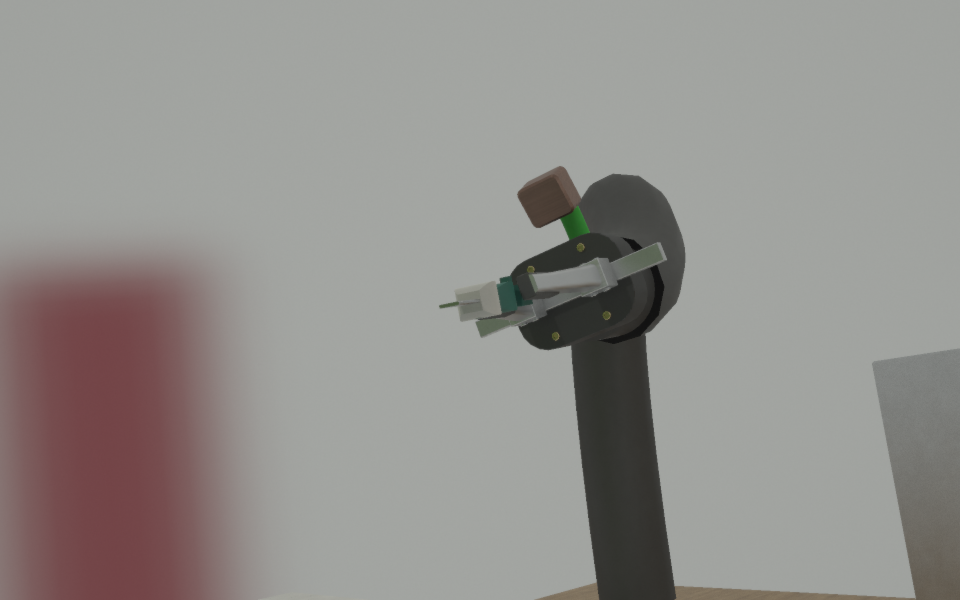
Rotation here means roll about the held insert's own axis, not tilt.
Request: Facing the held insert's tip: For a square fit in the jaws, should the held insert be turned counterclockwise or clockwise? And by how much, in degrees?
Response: counterclockwise, 11.2°
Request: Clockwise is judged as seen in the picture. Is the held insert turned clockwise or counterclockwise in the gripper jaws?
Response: clockwise
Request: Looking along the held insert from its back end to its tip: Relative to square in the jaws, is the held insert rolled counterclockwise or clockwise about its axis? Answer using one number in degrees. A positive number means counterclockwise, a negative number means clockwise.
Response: 11.2
